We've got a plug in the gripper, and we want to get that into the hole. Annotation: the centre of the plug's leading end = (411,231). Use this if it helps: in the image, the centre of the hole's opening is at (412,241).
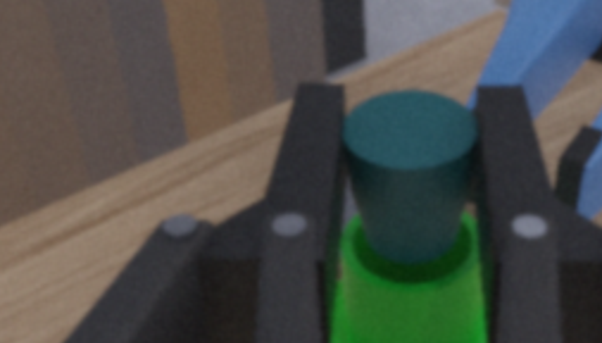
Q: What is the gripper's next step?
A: It's lined up and straight, so slide it straight in.
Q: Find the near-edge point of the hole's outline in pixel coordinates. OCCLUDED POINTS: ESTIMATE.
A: (412,284)
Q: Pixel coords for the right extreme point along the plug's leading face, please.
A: (456,230)
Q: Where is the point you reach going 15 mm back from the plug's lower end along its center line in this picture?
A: (410,169)
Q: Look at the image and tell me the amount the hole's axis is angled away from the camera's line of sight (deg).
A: 48
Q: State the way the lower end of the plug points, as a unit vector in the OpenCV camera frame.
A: [0.01, 0.81, 0.58]
